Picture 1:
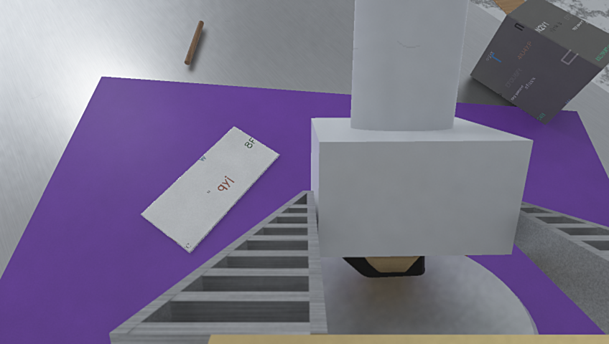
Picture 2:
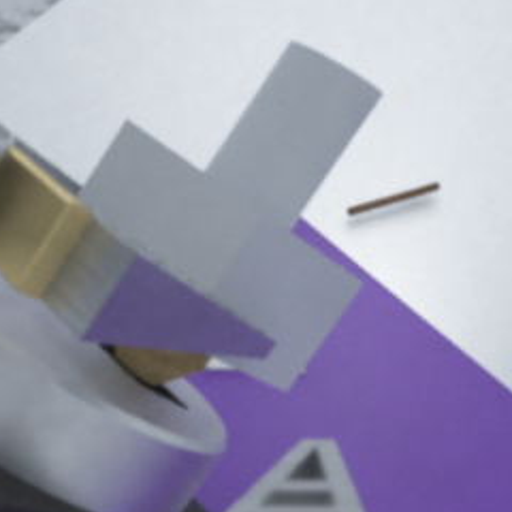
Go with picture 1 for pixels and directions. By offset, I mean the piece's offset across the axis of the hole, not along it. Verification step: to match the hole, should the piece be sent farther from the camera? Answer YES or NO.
YES
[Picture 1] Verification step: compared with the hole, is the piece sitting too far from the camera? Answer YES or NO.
NO
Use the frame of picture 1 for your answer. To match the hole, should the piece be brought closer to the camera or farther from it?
Farther
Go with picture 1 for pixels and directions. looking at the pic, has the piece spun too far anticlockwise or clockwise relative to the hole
clockwise
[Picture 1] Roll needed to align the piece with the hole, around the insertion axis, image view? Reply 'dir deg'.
ccw 3
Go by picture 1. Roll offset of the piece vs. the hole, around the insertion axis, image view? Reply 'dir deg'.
cw 3
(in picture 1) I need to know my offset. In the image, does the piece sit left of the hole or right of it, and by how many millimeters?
Right of it, 1 mm
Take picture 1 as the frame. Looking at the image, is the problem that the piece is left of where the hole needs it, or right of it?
It's right of it.
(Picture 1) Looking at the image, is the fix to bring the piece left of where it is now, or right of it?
The fix is to bring it left.
